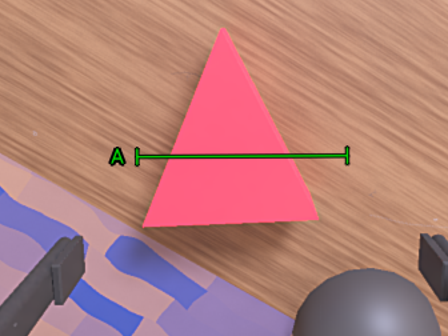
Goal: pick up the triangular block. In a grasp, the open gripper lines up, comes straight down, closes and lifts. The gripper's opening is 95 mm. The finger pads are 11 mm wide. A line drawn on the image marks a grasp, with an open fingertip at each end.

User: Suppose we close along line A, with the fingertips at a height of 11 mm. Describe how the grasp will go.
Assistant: It's held firmly, and lifts cleanly.
